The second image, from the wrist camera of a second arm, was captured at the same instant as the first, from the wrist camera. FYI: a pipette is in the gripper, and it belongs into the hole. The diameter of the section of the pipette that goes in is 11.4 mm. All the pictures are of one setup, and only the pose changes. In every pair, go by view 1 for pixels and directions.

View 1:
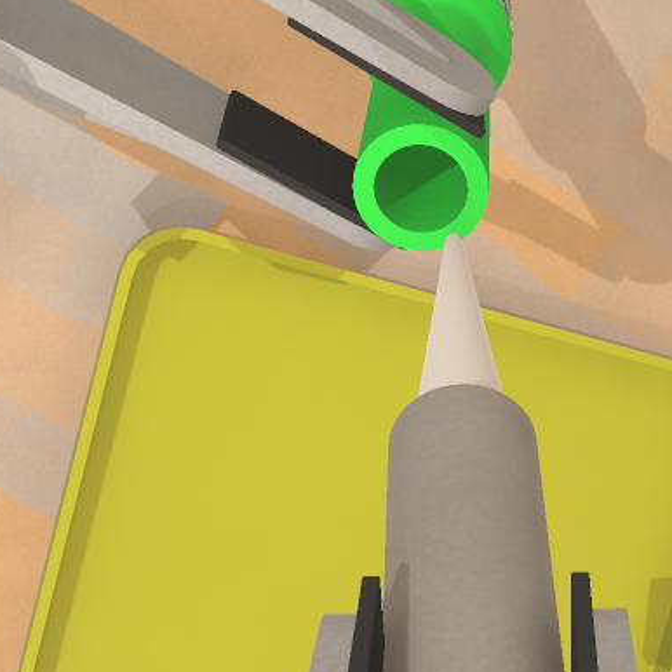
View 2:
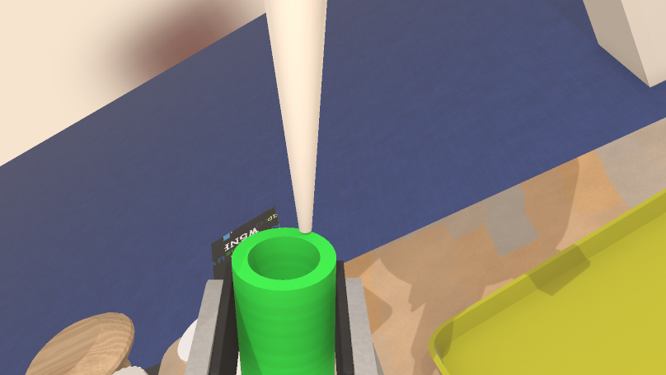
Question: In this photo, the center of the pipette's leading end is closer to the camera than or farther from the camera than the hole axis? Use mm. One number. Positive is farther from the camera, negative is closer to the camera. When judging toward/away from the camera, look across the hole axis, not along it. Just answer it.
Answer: 7
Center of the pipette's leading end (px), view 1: (453, 240)
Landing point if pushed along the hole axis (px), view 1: (453, 239)
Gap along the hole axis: 0 mm

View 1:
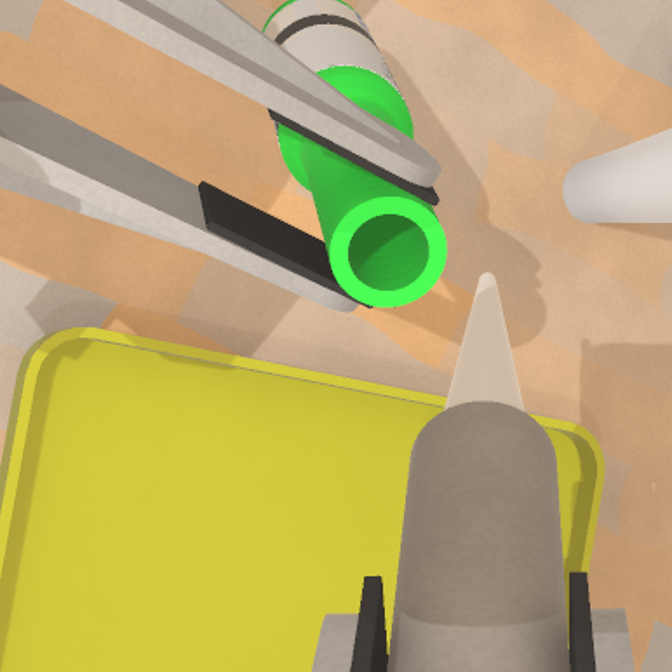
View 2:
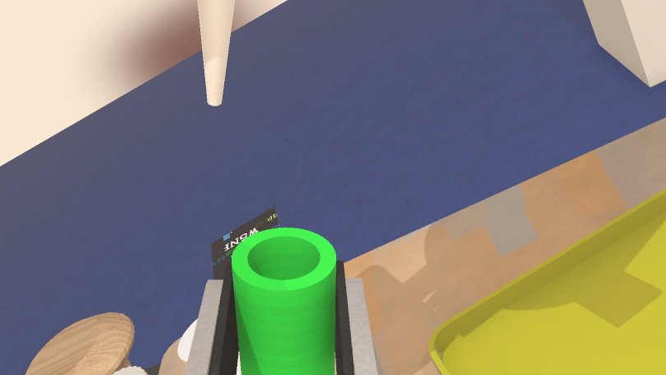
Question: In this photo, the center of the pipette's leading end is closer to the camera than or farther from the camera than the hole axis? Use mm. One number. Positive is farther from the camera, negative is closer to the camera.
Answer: -2
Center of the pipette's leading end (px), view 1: (487, 280)
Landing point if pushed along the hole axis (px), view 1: (454, 214)
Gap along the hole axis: 27 mm

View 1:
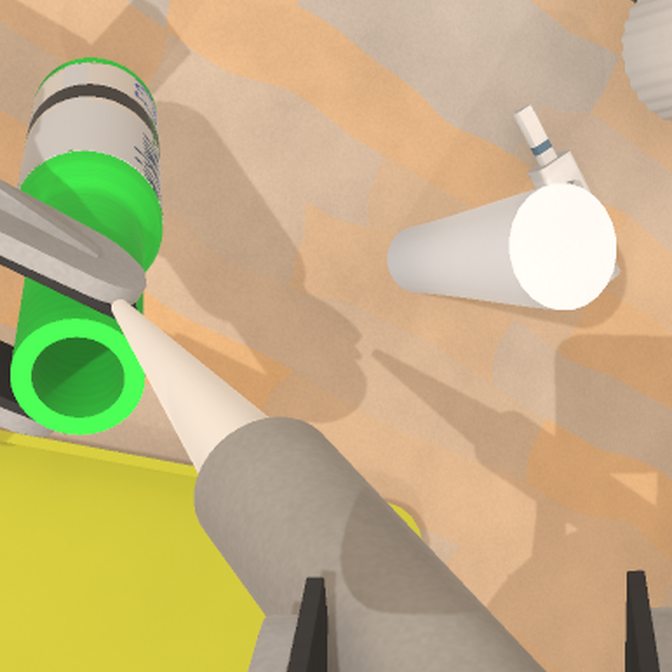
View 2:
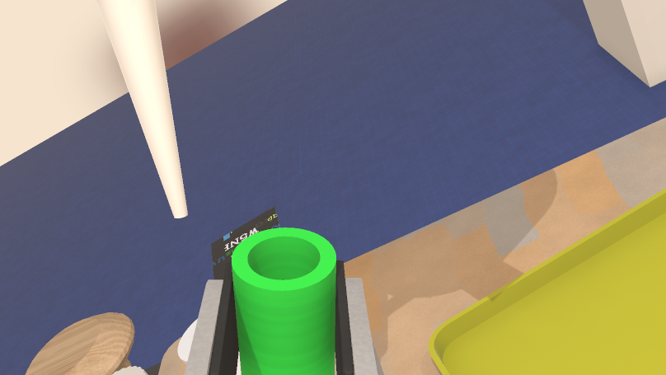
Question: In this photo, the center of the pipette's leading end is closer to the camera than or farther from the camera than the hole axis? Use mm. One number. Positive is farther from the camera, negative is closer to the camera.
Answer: -16
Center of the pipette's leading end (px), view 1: (119, 307)
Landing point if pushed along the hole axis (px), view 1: (120, 276)
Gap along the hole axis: 11 mm
